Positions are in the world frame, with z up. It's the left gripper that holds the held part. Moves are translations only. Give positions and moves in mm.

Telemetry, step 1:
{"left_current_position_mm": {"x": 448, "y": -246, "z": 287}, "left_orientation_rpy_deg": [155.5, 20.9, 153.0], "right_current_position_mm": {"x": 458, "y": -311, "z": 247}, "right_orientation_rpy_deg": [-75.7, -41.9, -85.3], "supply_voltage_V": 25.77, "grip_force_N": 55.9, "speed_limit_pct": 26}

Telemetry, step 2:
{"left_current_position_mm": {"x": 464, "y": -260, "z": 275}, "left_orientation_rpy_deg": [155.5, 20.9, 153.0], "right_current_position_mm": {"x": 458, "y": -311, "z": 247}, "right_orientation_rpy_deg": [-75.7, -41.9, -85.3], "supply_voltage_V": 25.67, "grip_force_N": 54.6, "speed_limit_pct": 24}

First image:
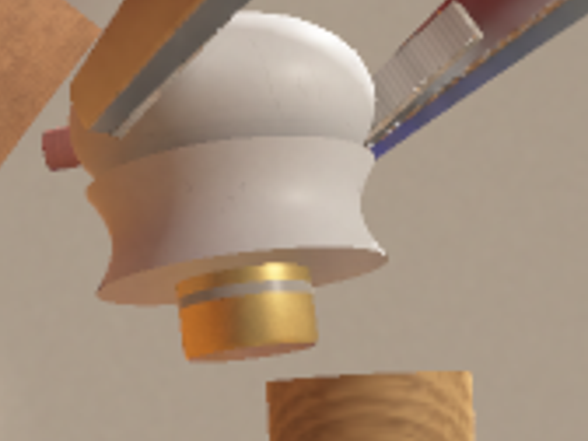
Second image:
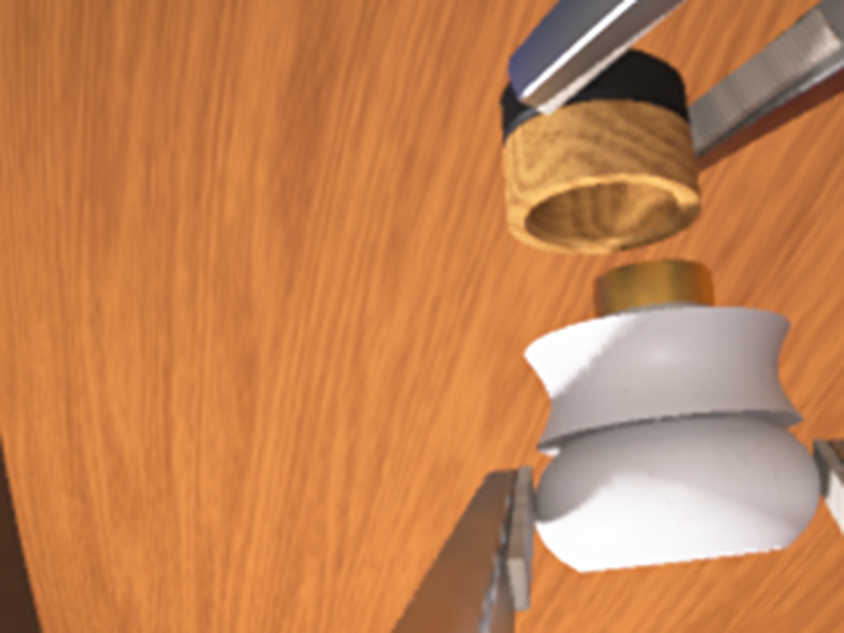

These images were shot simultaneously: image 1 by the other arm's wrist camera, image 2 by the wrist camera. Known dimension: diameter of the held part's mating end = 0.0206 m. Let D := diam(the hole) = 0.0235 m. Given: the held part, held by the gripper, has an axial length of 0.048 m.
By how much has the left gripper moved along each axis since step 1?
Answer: {"x": 16, "y": -14, "z": -12}
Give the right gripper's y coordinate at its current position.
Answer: -311
